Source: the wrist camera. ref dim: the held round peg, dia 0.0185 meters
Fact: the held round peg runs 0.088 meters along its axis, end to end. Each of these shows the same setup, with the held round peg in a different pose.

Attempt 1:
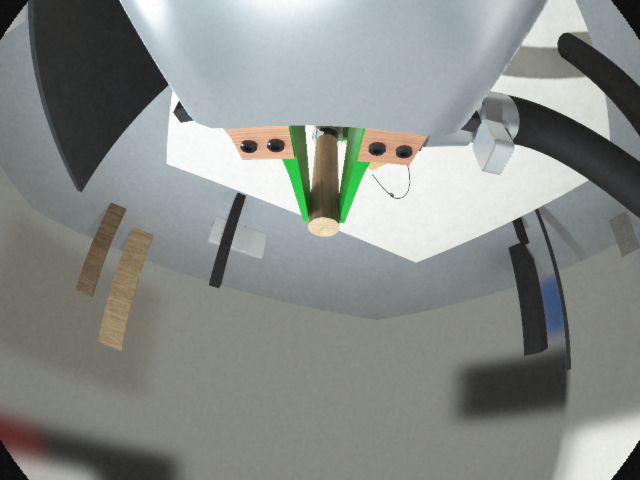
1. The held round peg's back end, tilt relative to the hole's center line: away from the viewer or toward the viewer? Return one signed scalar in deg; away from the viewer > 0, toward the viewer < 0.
-4

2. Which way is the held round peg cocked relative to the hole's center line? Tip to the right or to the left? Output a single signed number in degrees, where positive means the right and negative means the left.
0

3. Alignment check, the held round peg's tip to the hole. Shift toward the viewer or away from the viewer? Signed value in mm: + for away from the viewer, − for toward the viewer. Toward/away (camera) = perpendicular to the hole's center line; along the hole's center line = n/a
5.5
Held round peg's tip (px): (326, 143)

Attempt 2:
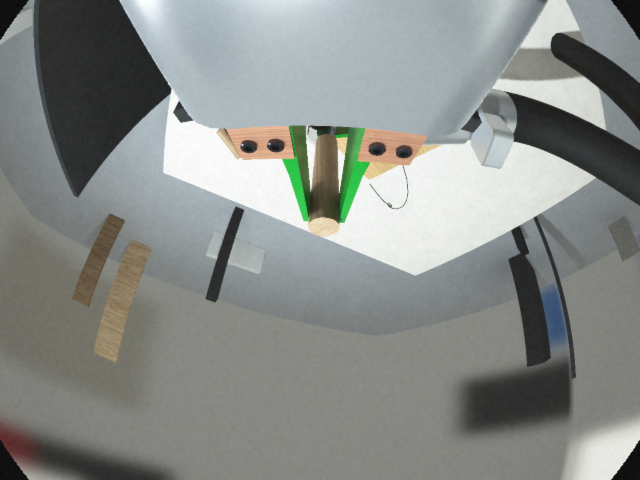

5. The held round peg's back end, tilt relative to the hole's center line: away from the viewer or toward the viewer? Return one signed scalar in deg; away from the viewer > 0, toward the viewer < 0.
0

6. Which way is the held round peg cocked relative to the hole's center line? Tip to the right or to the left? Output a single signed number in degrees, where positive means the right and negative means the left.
0

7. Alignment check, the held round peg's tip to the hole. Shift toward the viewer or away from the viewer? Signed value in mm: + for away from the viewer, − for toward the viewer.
-2.4
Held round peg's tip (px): (326, 143)

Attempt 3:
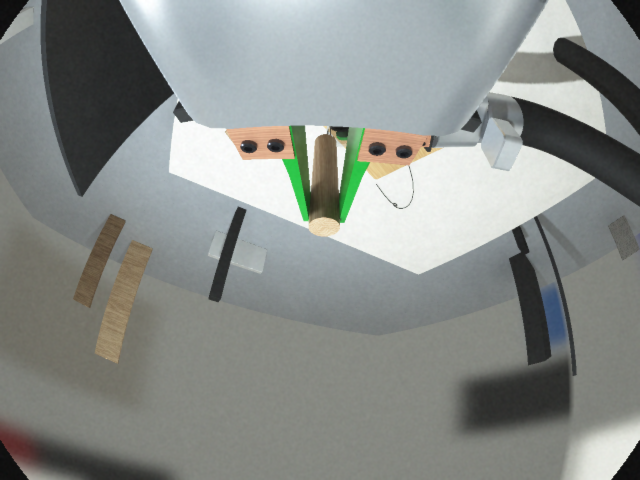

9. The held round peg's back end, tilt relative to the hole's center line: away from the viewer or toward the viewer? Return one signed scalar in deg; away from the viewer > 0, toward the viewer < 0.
0

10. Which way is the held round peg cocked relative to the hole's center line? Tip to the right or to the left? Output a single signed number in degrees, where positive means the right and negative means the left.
-1

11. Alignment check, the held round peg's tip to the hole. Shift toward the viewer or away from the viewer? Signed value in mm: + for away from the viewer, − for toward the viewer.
2.6
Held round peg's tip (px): (325, 143)
